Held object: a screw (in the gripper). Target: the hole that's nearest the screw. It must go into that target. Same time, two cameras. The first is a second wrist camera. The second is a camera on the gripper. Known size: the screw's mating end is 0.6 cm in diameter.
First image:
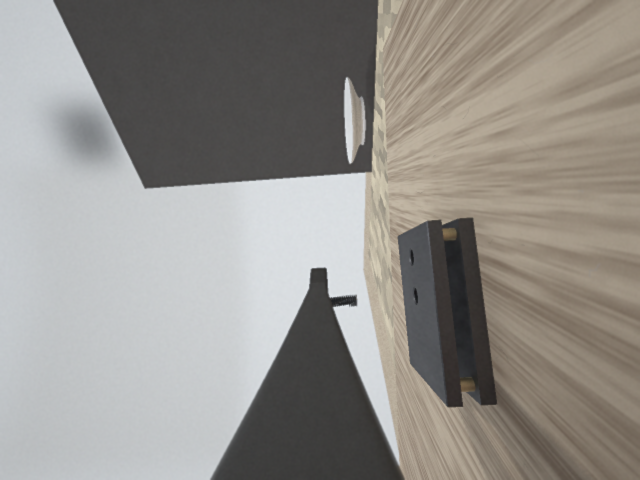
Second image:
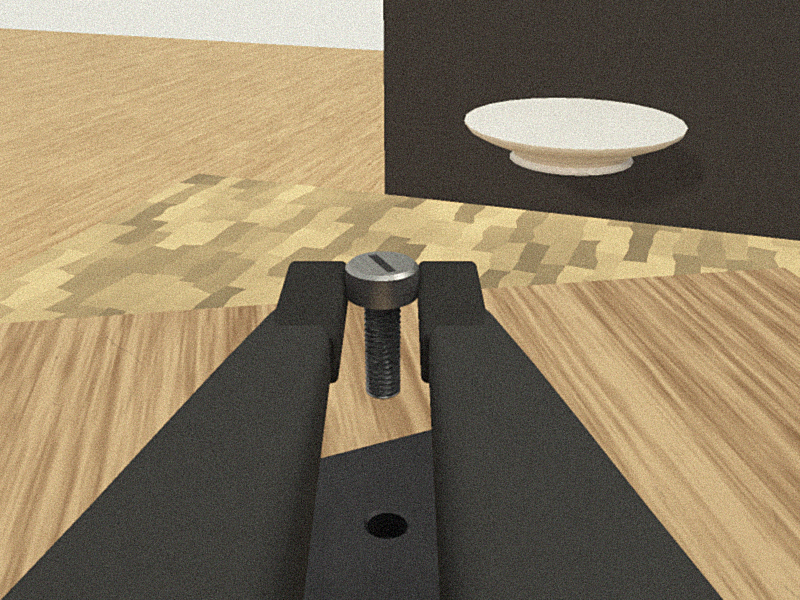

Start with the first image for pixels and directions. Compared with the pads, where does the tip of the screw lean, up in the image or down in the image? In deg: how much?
0.0°
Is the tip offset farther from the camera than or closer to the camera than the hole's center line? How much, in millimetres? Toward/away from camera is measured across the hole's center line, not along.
0 mm
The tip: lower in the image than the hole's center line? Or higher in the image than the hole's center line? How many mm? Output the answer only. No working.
0 mm
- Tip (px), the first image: (357, 300)
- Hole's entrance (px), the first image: (415, 295)
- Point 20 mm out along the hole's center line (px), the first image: (372, 298)
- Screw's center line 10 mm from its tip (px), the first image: (335, 301)
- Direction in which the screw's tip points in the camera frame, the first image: [1.00, -0.07, -0.02]
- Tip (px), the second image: (383, 390)
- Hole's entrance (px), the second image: (387, 523)
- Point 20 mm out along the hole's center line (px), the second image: (386, 428)
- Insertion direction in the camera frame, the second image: [0.00, 0.91, 0.42]
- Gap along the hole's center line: 27 mm
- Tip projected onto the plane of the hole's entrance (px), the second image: (384, 522)
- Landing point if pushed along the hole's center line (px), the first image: (415, 296)
